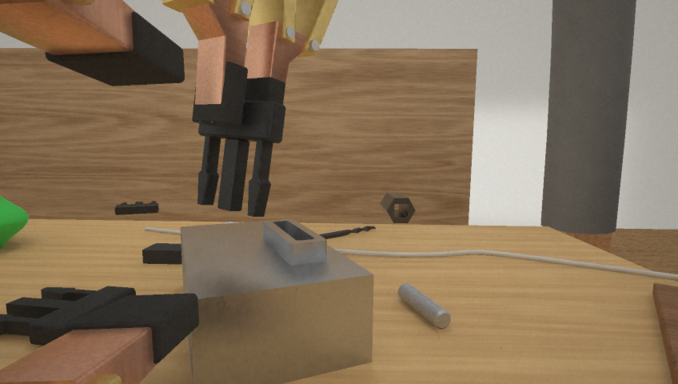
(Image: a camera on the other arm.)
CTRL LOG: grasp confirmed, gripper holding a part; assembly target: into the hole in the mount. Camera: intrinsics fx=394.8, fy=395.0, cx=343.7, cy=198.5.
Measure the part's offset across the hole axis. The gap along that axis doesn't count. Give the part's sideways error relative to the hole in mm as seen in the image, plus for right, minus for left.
-25 mm
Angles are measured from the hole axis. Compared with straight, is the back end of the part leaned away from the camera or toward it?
Away from the camera
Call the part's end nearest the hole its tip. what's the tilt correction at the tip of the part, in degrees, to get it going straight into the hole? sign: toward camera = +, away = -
-3°
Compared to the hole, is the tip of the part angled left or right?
Left.
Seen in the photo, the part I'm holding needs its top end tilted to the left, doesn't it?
Yes
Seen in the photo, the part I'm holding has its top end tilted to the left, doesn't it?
No
